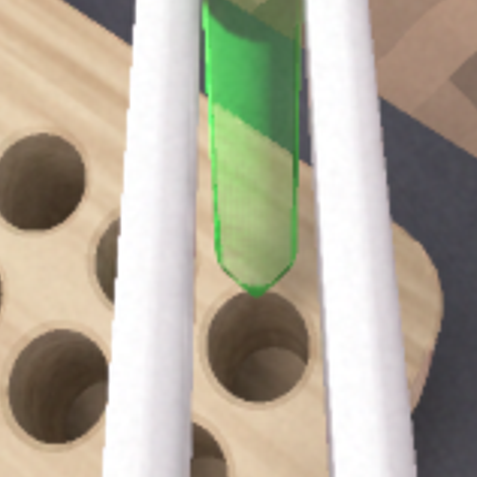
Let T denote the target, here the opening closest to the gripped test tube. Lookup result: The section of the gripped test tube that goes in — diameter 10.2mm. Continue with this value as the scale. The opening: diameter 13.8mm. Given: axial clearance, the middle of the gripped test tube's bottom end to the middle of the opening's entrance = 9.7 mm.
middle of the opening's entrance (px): x=257, y=343
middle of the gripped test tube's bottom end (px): x=256, y=287
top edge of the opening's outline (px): x=256, y=287
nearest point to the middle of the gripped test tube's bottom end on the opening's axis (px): x=253, y=329
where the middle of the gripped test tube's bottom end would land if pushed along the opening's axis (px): x=260, y=302
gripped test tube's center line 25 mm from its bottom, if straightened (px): x=243, y=240
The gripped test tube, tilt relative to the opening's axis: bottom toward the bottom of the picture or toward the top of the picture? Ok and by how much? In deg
18.9 degrees down
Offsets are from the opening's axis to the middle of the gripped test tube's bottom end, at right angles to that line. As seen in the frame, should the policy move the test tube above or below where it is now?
Below
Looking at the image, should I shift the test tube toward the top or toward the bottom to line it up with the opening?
Shift it toward the bottom of the image.
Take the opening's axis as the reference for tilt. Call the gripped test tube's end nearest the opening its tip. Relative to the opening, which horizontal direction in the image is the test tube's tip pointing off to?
Left
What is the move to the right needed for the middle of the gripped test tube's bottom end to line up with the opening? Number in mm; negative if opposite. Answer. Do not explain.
-1
